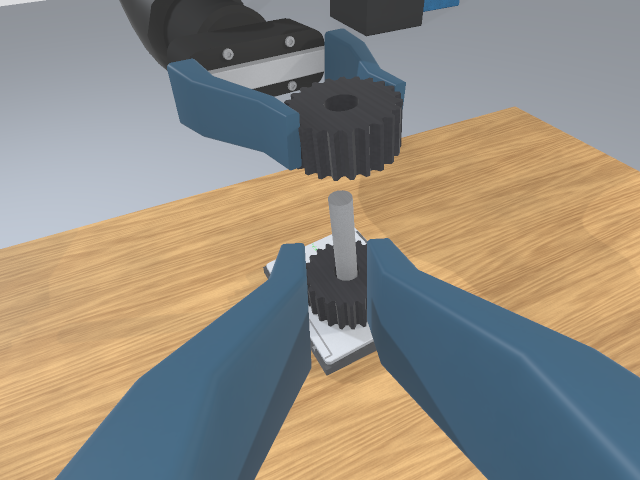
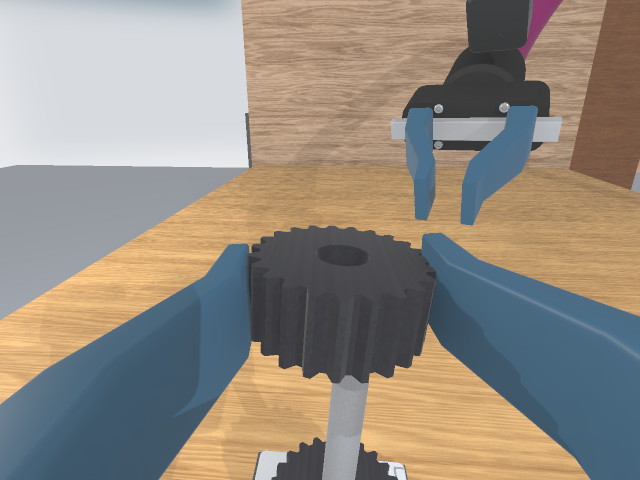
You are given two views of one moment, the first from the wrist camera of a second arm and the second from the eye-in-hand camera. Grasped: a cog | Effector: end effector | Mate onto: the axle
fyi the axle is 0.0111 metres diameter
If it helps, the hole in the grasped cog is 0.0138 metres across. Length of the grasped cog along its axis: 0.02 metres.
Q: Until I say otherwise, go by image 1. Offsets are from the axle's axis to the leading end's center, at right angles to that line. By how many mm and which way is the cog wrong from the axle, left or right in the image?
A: 3.6 mm right

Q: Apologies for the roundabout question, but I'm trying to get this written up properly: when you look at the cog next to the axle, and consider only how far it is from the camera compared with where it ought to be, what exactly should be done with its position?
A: Move it closer to the camera
